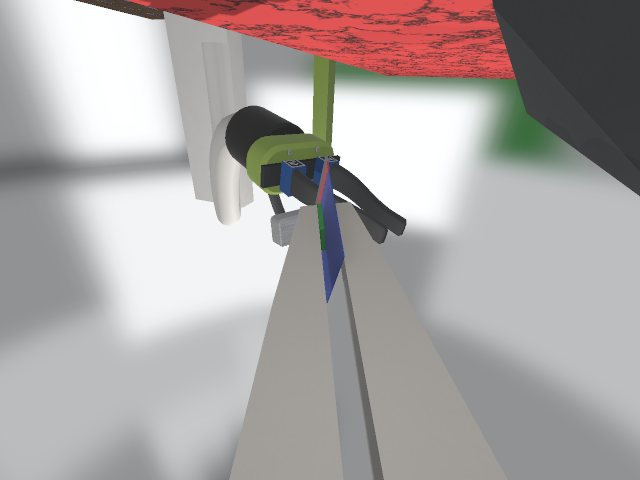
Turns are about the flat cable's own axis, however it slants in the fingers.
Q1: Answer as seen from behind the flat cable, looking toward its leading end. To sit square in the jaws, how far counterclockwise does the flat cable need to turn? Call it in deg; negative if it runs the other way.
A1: 13
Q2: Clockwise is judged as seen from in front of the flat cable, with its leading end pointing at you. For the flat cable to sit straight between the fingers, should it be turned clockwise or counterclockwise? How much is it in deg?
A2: Clockwise, 13°
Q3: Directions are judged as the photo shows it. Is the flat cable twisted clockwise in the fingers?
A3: Yes
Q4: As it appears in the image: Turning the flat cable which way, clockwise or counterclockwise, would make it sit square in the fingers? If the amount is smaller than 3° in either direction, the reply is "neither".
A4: Counterclockwise
